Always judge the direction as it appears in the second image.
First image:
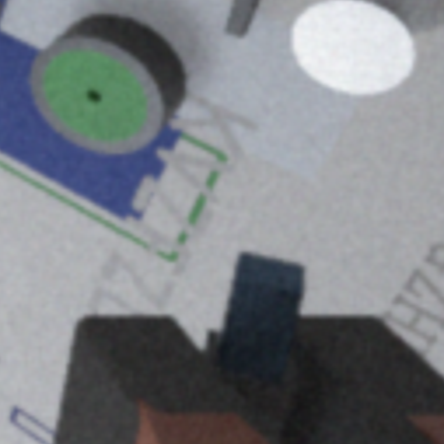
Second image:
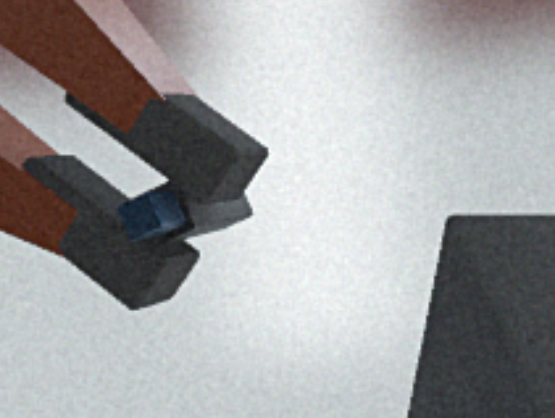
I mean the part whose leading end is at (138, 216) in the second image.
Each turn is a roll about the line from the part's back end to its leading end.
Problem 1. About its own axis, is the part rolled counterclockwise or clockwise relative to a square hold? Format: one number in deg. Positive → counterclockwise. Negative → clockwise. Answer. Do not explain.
-30
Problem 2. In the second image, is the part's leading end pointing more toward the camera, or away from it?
toward
